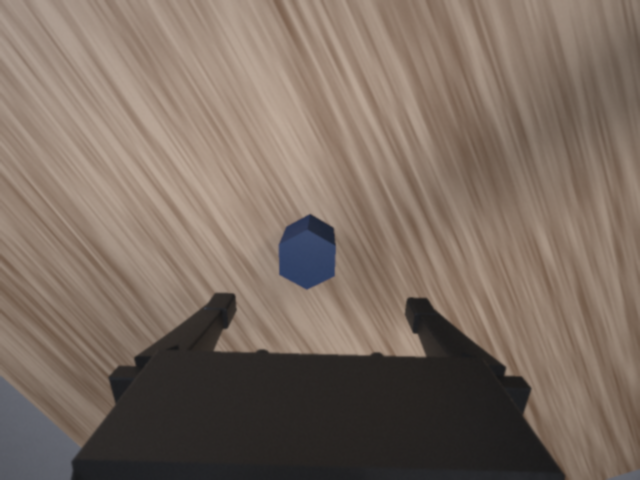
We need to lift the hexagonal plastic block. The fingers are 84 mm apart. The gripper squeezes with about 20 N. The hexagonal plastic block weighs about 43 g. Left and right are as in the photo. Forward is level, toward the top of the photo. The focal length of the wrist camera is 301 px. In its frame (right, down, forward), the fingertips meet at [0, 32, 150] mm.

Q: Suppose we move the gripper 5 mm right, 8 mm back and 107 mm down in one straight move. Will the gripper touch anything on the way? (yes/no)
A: yes

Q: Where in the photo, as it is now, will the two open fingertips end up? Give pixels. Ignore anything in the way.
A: [278, 244] and [378, 246]

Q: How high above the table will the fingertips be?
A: -18 mm

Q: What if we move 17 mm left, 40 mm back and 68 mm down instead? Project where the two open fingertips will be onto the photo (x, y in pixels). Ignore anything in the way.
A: [244, 301] and [355, 304]

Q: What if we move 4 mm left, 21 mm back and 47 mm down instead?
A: [252, 292] and [377, 295]

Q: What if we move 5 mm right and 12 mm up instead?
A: [240, 316] and [423, 321]

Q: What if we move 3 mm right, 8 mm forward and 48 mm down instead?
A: [260, 252] and [391, 255]

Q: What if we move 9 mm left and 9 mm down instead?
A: [224, 293] and [384, 297]

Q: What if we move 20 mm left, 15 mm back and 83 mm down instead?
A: [242, 262] and [350, 265]

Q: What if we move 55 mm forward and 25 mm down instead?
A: [240, 184] and [402, 188]

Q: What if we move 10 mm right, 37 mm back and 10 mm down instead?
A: [265, 349] and [412, 353]
